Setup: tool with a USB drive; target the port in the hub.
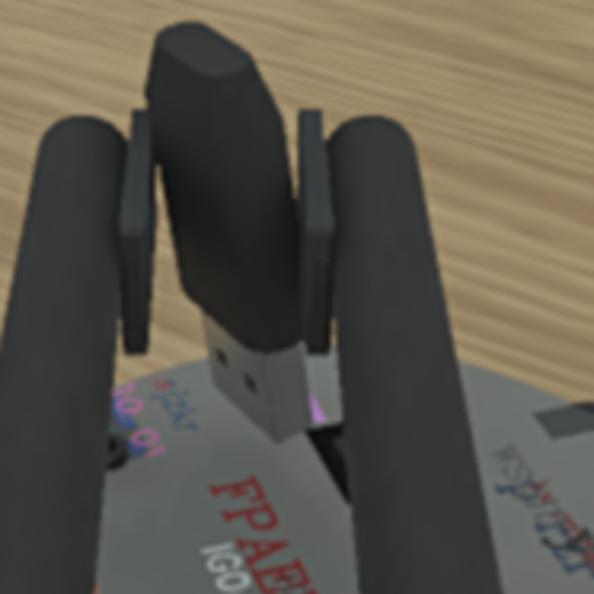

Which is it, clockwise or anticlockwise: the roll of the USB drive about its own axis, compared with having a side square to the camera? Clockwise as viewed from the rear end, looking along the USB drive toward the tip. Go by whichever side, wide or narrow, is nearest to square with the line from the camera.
anticlockwise
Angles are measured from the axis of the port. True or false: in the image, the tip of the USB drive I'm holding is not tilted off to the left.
True
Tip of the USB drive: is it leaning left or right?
Right.
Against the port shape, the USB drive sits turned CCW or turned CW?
CCW
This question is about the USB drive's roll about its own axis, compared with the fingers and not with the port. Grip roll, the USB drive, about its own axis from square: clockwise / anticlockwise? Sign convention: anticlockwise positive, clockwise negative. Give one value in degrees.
32
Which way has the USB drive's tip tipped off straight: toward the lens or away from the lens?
Away from the lens, by 3°.
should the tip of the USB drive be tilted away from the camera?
no
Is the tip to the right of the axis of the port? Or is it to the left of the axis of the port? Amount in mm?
left, 8.6 mm
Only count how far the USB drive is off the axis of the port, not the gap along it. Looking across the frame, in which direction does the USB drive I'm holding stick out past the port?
To the left.
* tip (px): (263, 405)
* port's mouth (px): (348, 462)
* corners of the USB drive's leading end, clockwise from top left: (212, 386), (250, 367), (316, 426), (277, 447)
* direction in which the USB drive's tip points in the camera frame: [0.14, 0.86, 0.48]
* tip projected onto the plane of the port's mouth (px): (262, 452)
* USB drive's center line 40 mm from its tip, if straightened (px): (271, 39)
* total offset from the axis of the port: 8.6 mm
